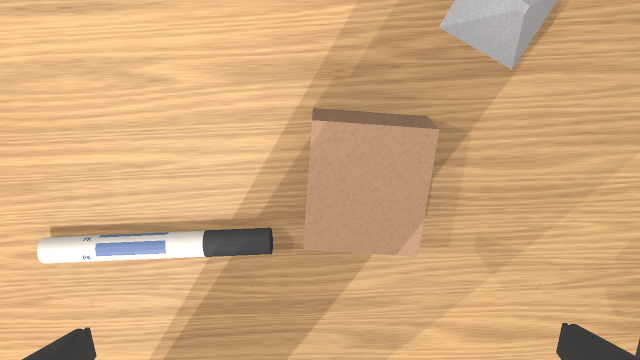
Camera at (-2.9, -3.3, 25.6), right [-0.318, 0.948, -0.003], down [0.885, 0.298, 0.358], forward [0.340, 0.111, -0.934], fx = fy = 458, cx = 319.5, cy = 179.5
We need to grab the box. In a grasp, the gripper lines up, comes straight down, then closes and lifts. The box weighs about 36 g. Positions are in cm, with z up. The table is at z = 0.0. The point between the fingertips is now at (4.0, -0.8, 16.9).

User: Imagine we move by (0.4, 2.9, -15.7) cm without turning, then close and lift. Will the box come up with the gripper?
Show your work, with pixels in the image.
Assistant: Open fingertips: (273, 169) and (466, 166)
Their height above the table: 1.3 cm
Way in: clear.
The fingers overlap it by 1.7 cm from their tips.
Width at the pads: 6.5 cm
Once gripped, the pads press on it about 5° from head-on.
Weight: about 36 g
Center of mass: (365, 182), 0.8 cm horizontally from the middle of where it's gripped
The pads can hold that.
Answer: Yes
